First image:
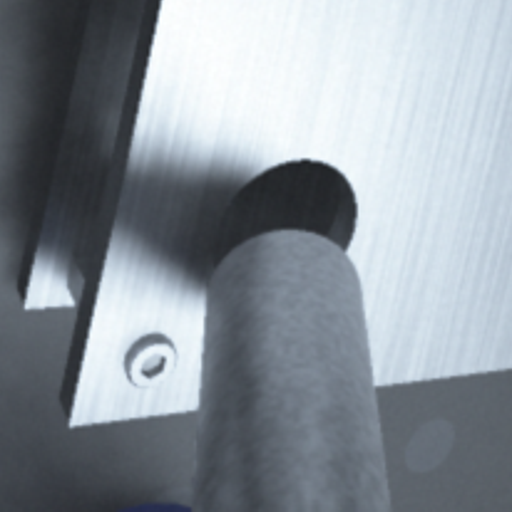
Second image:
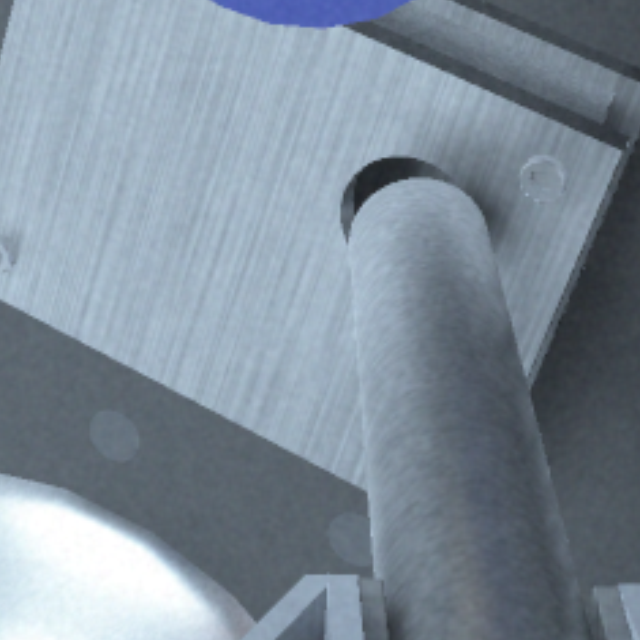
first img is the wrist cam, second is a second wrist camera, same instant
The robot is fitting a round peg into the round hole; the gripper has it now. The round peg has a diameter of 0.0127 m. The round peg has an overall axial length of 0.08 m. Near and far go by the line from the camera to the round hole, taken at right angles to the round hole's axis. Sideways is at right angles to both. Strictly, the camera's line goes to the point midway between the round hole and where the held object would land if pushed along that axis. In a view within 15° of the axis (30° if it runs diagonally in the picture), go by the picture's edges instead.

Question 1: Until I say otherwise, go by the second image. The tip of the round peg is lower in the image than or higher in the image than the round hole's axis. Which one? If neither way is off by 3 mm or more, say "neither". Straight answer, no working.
neither
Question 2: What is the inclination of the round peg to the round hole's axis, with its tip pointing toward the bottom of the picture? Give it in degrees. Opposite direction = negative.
-1
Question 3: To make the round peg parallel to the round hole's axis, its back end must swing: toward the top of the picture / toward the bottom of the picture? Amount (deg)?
1 degree up
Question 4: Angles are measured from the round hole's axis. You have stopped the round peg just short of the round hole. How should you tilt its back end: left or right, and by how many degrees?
Left, 22°
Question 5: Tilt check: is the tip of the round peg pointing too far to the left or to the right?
left
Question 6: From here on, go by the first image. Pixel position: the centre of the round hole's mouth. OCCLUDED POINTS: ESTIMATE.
(287, 232)
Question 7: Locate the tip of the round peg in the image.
(284, 290)
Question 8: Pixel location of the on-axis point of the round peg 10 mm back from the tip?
(286, 373)
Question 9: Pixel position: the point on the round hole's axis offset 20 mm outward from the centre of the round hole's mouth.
(396, 370)
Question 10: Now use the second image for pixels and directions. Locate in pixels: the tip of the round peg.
(417, 236)
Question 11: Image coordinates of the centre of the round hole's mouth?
(407, 223)
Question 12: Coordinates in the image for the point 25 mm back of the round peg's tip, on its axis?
(441, 378)
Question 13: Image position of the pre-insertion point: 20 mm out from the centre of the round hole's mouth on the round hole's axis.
(333, 315)
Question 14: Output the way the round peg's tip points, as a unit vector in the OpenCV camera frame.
[0.00, -0.30, 0.95]
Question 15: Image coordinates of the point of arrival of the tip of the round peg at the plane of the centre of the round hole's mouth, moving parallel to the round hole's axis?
(434, 214)
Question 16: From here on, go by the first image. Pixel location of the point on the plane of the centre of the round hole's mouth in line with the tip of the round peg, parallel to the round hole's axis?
(260, 257)
